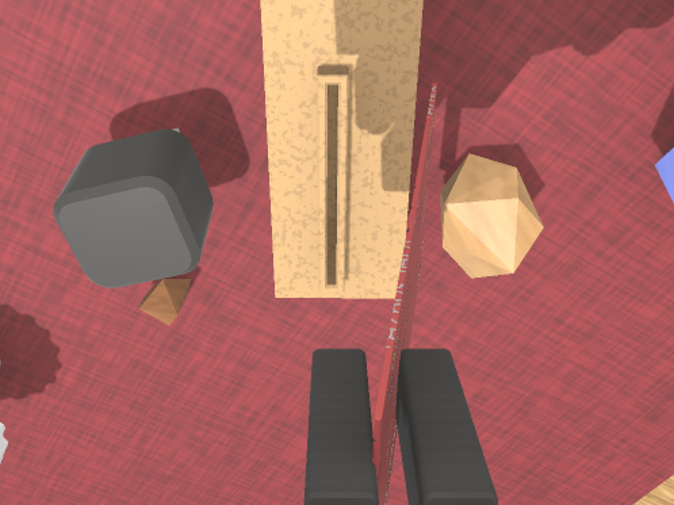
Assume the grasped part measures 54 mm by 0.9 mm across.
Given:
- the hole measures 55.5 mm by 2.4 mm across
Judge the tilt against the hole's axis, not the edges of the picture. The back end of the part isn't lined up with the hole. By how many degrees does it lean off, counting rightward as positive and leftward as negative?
-11°
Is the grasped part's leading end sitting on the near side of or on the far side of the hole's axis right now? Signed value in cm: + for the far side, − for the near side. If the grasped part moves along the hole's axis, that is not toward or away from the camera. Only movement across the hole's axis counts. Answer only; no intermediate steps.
-0.20
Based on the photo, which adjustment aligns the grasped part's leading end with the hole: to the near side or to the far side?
Far side
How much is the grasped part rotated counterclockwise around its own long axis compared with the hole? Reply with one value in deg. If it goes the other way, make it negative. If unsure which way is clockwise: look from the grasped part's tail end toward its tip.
0
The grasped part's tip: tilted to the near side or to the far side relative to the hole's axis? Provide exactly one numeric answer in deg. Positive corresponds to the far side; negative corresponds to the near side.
-5
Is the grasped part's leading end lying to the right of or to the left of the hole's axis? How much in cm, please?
2.21 cm right
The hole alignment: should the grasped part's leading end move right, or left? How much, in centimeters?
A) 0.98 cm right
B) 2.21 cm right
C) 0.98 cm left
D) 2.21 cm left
D
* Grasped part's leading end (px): (425, 188)
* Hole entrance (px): (332, 194)
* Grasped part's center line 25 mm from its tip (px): (414, 258)
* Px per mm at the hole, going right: 4.2
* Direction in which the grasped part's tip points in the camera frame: [0.18, -0.64, 0.74]
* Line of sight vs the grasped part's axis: 36 degrees
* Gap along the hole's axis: 0.49 cm
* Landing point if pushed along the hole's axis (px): (423, 178)
